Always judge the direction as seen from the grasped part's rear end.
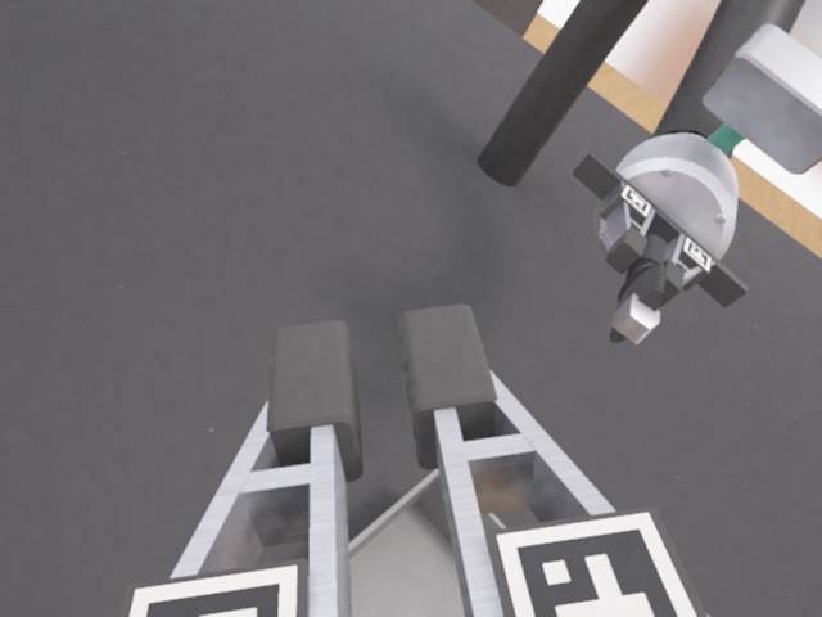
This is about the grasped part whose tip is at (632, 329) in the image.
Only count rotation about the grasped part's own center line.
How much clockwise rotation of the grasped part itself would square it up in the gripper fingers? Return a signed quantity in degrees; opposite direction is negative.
-5.7
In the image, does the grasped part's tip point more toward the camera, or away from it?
toward
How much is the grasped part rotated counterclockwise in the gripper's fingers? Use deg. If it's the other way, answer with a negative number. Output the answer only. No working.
-5.7
